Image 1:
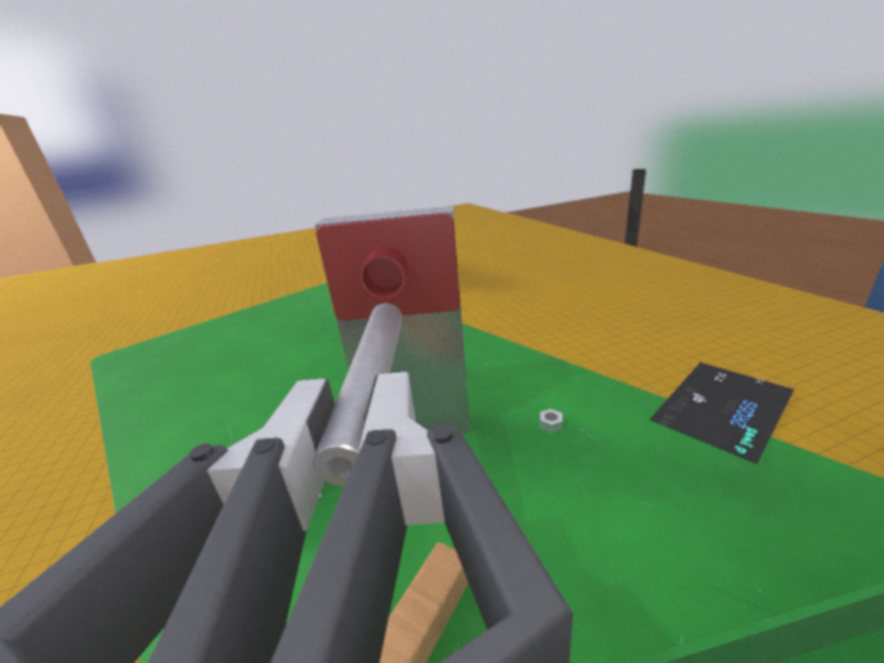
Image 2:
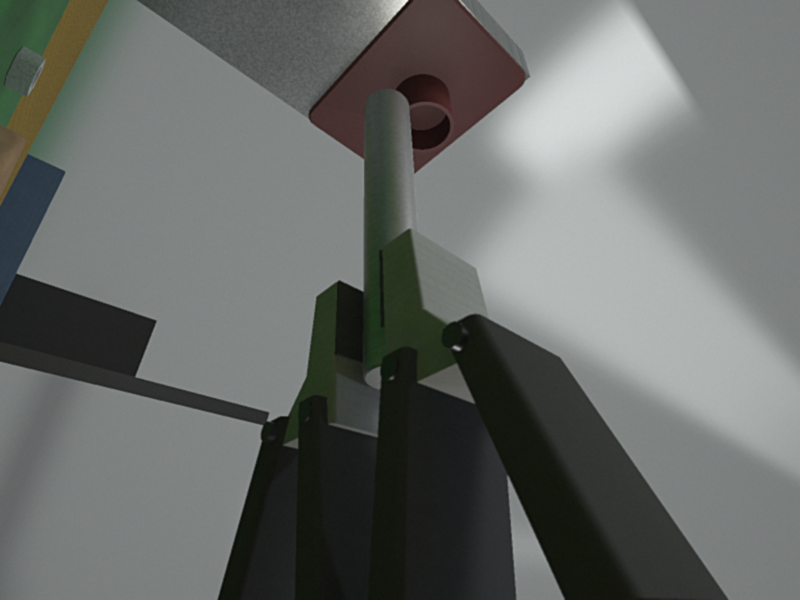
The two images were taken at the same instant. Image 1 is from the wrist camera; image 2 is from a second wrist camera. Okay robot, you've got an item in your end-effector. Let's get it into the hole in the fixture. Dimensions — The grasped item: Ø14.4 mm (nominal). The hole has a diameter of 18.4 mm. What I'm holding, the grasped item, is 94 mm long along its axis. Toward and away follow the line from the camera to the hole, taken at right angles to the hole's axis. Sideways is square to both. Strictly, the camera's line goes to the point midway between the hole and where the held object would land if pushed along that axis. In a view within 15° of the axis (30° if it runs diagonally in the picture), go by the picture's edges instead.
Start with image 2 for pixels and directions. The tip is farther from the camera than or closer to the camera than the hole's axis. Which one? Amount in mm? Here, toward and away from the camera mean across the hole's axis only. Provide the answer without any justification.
13.1 mm closer
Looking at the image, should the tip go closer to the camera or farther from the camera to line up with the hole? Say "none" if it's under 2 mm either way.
farther
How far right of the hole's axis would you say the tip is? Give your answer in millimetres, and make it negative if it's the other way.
-12.0
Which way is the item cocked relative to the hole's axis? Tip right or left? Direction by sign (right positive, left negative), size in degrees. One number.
0
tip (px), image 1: [386, 317]
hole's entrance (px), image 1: [382, 277]
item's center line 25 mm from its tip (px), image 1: [379, 342]
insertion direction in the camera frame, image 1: [0.00, -0.44, 0.90]
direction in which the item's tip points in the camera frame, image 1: [0.00, -0.44, 0.90]
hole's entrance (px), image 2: [424, 128]
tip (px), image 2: [386, 109]
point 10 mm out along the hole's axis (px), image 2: [425, 147]
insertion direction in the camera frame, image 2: [-0.04, -0.83, 0.56]
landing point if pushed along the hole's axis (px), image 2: [386, 97]
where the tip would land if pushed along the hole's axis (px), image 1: [388, 312]
